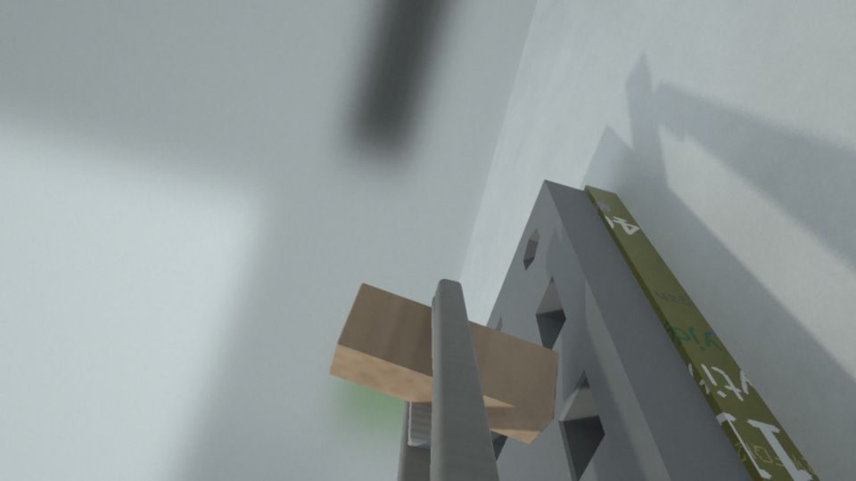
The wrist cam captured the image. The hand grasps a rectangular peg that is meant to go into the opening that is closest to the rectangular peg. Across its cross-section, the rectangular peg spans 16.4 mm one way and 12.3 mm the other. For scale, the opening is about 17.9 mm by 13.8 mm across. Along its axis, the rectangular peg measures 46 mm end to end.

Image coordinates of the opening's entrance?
(579, 426)

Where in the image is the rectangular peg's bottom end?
(545, 397)

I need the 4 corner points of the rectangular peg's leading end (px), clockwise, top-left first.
(559, 352), (554, 420), (530, 444), (537, 379)

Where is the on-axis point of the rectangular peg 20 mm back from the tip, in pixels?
(458, 367)

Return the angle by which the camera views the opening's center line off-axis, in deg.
67.1

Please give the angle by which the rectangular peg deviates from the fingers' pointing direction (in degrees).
96.6

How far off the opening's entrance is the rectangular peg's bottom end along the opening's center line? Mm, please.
7 mm

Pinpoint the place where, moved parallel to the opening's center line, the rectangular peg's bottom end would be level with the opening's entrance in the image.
(574, 405)

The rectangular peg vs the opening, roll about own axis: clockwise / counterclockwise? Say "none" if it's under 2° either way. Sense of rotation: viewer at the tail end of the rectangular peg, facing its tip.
Clockwise

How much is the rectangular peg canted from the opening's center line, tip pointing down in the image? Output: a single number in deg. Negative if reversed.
4.8

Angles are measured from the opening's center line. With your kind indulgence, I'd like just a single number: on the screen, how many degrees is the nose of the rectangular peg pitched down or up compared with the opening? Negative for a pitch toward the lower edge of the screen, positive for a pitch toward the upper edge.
-4.8°

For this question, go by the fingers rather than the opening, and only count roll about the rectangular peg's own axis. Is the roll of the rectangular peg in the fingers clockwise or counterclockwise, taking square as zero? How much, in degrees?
22.2° clockwise

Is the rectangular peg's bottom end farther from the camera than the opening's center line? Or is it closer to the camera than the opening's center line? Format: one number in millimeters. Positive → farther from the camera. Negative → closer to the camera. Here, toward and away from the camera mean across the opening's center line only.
5

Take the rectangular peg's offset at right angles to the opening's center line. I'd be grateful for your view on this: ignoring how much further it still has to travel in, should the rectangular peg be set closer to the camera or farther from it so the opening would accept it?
closer

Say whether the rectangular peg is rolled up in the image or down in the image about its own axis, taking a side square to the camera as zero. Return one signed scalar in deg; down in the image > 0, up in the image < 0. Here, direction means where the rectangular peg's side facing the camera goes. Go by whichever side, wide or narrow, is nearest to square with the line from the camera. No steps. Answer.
-33.2

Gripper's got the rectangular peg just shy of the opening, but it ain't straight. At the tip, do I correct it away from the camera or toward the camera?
Away
